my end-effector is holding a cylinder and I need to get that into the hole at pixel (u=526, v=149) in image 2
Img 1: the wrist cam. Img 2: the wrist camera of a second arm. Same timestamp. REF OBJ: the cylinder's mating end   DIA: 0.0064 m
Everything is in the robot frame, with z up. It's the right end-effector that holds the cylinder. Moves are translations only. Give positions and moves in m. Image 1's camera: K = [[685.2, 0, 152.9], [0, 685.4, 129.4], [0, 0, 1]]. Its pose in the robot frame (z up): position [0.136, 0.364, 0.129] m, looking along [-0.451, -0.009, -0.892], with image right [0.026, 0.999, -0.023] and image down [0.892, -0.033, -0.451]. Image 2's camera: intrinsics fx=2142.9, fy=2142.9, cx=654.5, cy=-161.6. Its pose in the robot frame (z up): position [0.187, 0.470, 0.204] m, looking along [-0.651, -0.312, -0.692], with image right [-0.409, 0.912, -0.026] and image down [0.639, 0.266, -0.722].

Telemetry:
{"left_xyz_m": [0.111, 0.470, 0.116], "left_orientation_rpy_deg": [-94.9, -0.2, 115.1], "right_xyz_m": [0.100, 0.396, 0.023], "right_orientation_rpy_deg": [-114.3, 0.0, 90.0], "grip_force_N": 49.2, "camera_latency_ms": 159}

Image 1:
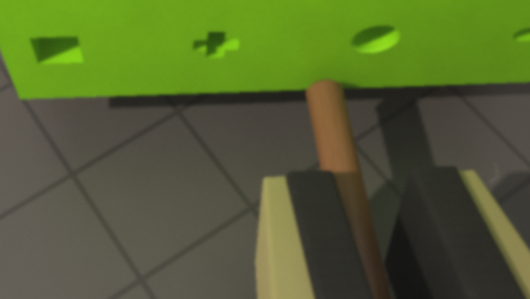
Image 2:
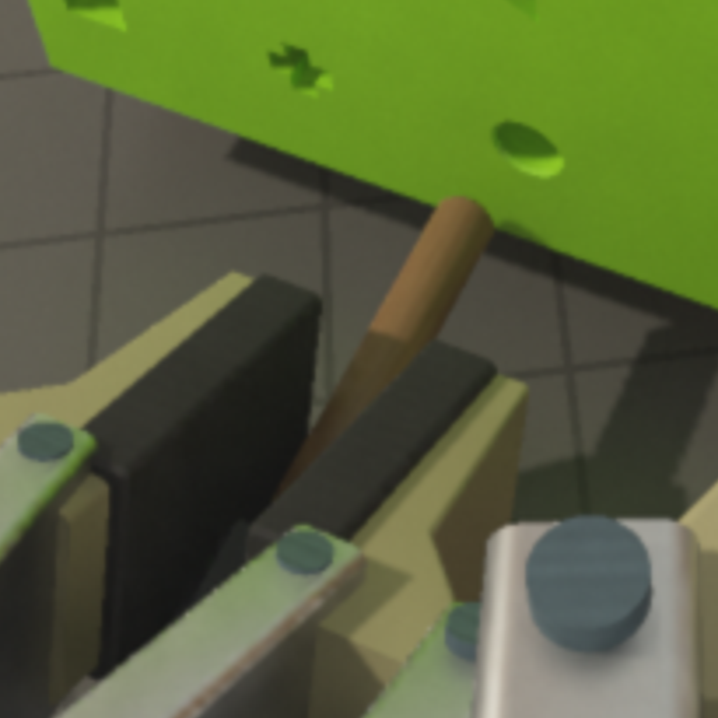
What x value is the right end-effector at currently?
0.100 m
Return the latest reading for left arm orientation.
[-94.9, -0.2, 115.1]
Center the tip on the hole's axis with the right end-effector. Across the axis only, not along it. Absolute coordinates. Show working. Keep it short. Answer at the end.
Now at [0.100, 0.396, 0.023]
Move by [0.000, 0.007, 0.012]
x: 0.100 + 0.000 = 0.100
y: 0.396 + 0.007 = 0.403
z: 0.023 + 0.012 = 0.035
=> [0.100, 0.403, 0.035]
